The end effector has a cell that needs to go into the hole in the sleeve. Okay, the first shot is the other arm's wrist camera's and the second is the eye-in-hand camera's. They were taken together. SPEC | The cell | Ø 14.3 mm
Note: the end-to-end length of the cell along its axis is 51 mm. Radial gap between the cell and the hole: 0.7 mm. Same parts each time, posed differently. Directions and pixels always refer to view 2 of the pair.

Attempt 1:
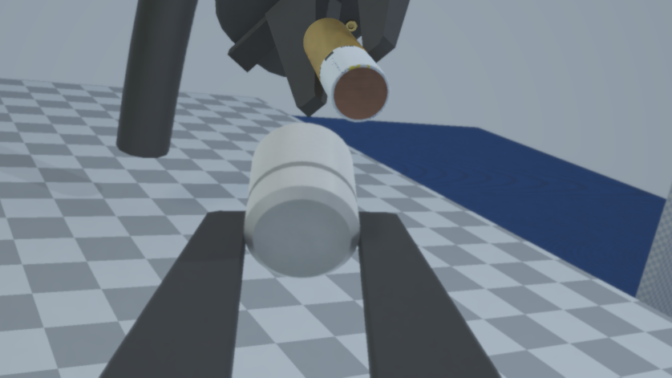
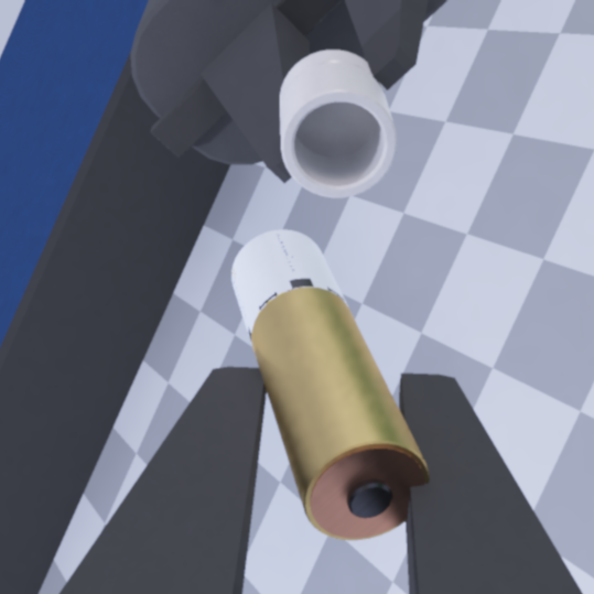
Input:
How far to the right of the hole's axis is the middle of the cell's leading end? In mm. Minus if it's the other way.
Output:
-12

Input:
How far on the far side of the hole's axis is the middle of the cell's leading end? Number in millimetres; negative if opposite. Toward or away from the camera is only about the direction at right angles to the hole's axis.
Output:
7
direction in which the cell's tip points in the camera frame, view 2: [-0.21, -0.51, 0.83]

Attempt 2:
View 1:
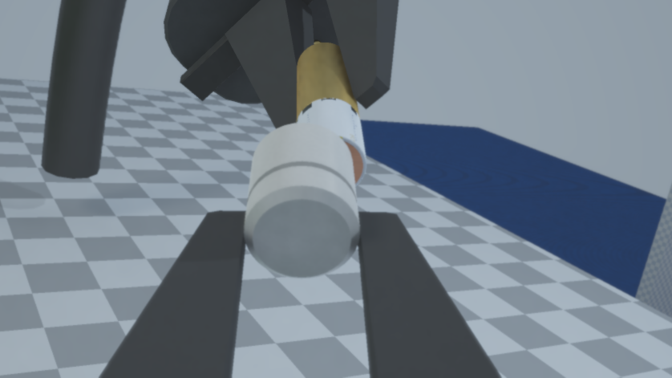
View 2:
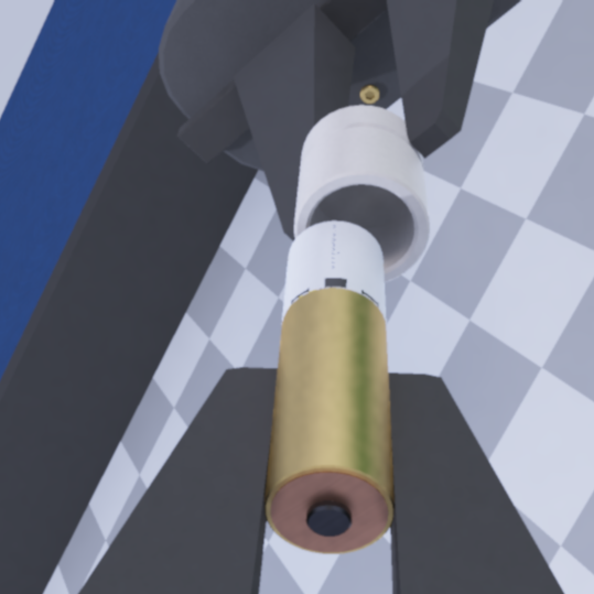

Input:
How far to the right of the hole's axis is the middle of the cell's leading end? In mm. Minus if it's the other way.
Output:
-4

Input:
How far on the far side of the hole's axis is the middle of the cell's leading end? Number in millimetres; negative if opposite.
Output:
5
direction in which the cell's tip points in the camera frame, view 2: [0.05, -0.58, 0.81]

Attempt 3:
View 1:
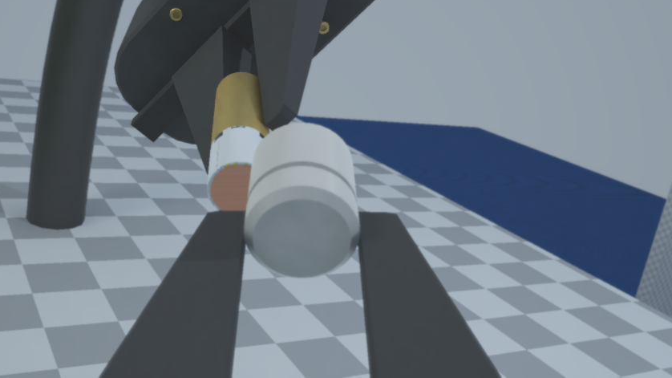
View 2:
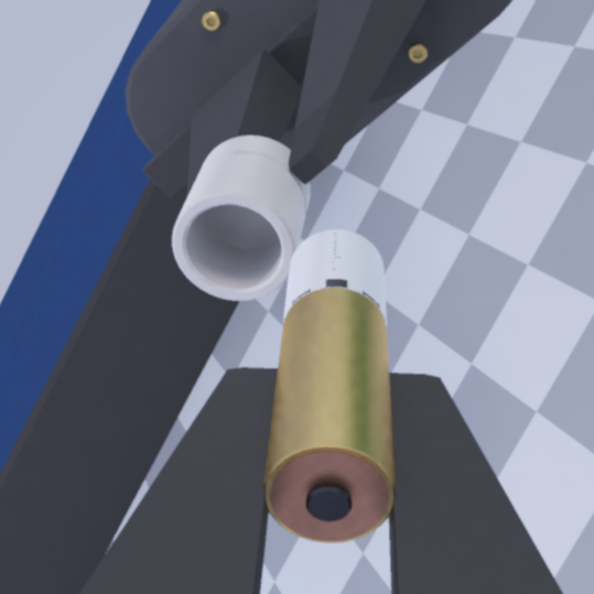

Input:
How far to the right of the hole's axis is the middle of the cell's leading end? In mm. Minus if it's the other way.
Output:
17

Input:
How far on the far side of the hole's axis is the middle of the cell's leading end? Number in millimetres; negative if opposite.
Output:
-5
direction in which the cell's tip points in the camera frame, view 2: [0.05, -0.52, 0.85]

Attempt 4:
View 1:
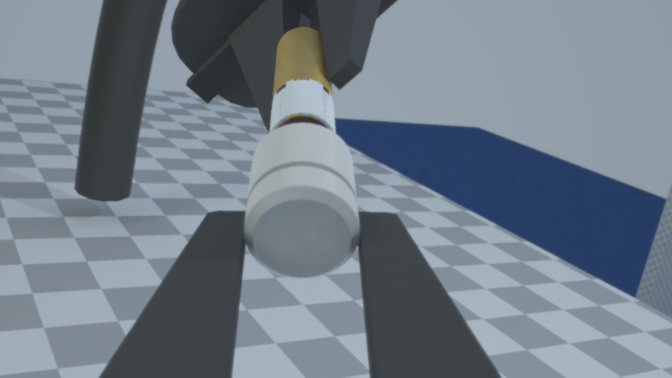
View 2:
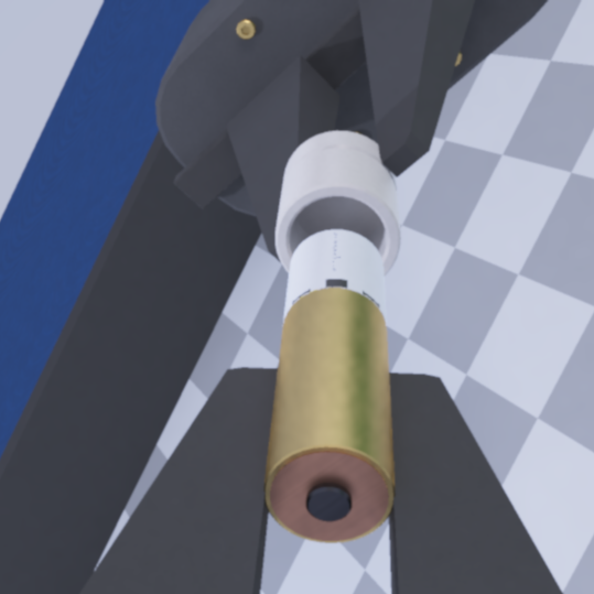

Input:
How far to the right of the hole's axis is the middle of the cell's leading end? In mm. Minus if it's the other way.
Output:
0

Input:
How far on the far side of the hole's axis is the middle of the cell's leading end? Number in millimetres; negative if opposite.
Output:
0
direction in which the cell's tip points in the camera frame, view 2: [0.05, -0.52, 0.85]

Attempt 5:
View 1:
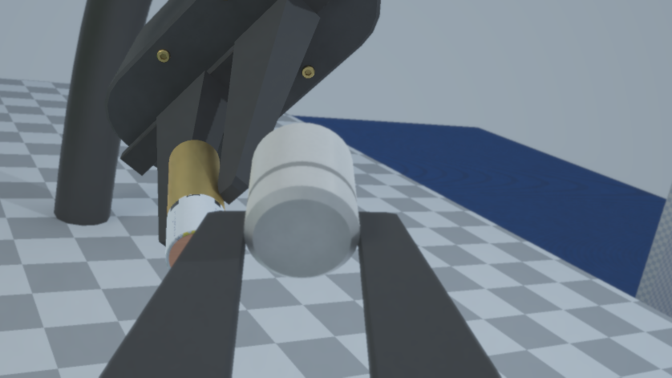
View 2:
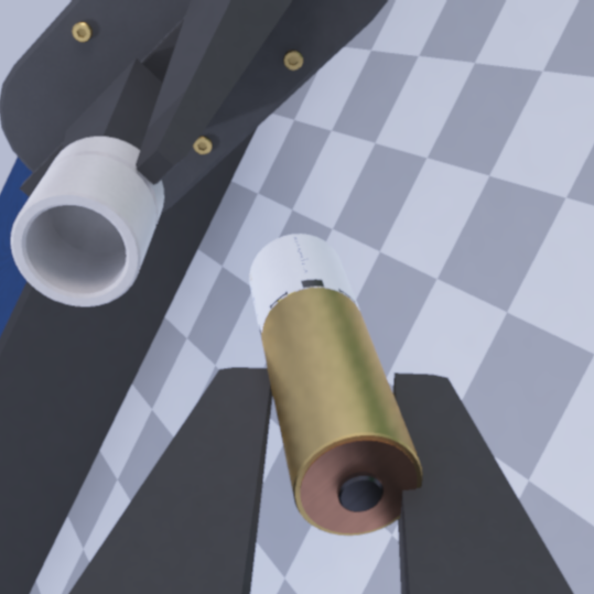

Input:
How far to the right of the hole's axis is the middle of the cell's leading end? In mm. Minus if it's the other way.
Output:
33
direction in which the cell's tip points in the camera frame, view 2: [-0.14, -0.48, 0.87]

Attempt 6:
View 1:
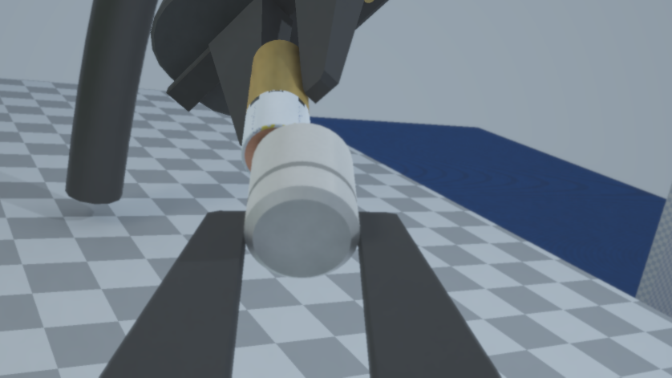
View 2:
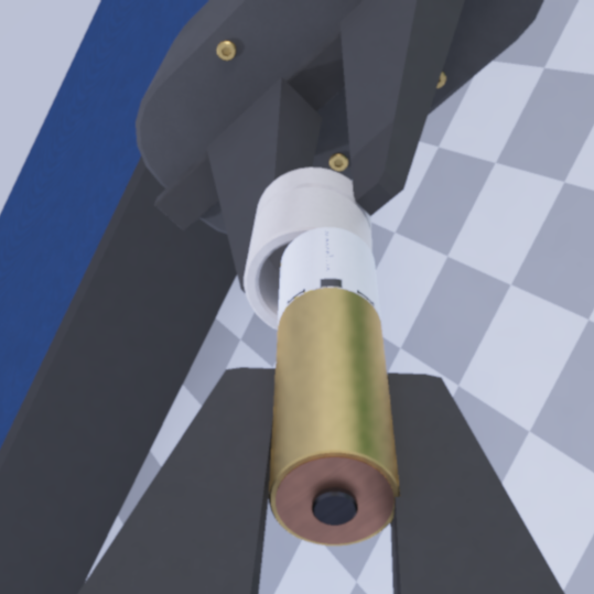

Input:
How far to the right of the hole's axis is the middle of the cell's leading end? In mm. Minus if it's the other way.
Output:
3

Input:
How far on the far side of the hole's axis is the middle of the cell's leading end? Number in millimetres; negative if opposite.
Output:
-5
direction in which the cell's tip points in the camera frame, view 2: [0.01, -0.53, 0.84]
